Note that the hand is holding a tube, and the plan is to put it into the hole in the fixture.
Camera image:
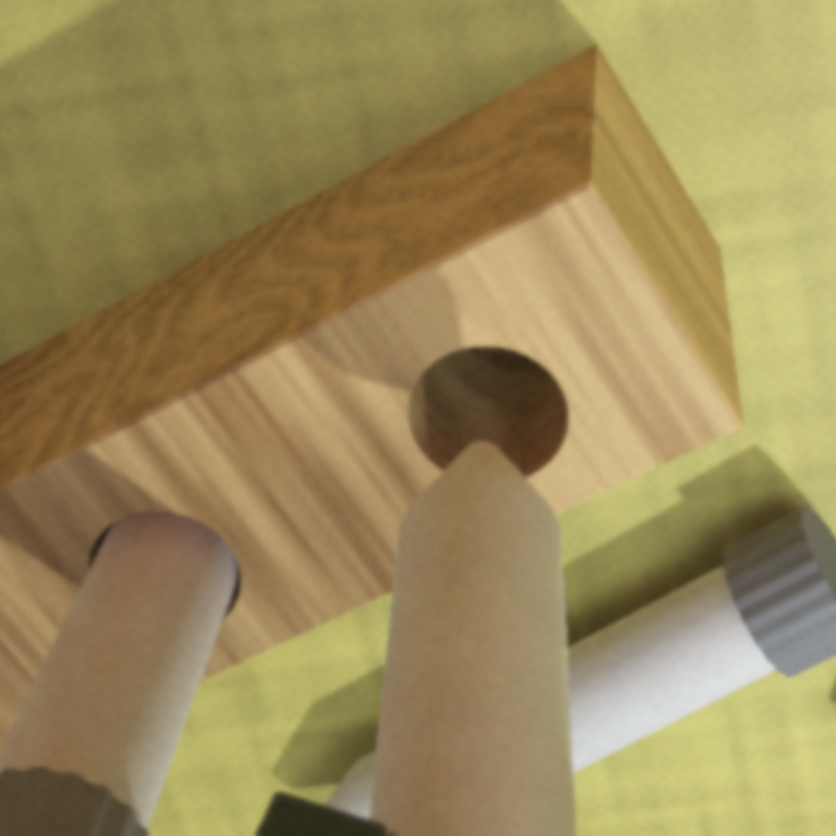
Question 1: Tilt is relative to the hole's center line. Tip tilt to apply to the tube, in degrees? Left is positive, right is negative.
-4°

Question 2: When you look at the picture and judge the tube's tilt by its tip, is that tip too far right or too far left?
The tip is too far left.

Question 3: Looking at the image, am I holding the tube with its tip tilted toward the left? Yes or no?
Yes
